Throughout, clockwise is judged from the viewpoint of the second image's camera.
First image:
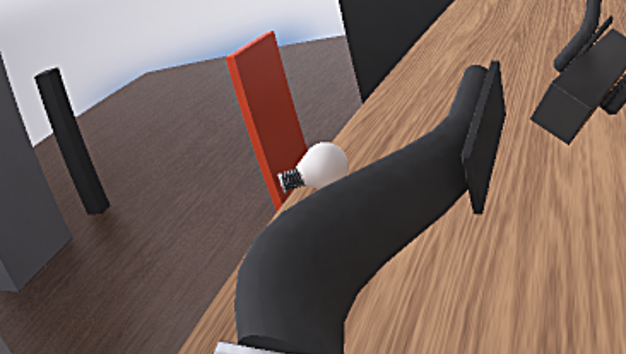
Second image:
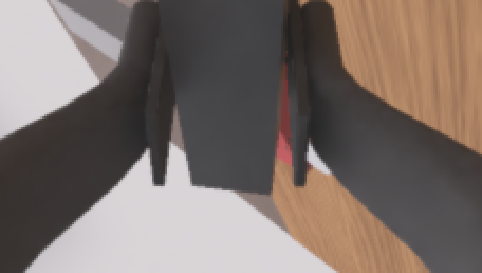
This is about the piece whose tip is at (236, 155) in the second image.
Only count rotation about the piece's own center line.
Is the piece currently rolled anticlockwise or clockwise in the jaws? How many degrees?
Clockwise, 7 degrees
